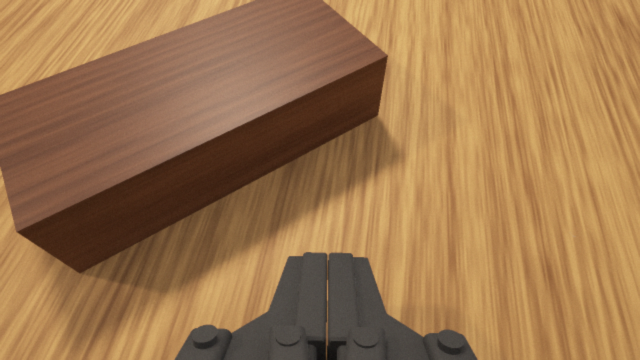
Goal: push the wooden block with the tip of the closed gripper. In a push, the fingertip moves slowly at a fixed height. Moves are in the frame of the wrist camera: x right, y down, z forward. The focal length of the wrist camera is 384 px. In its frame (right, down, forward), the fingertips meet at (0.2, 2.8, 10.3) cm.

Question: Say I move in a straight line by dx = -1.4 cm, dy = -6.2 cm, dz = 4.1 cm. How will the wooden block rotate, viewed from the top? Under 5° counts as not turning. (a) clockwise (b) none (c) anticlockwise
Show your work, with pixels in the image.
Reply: The push goes from (327, 285) to (288, 91).
In the image, it goes mostly up.
The center of mass is at (205, 109). Projected to the push's height, it's at (203, 103).
The push's line passes right of the center of mass.
Pushing up, right of the center of mass, turns it counterclockwise.
Answer: c

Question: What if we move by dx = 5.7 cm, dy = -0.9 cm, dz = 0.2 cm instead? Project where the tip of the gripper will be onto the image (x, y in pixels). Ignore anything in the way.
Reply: (535, 250)
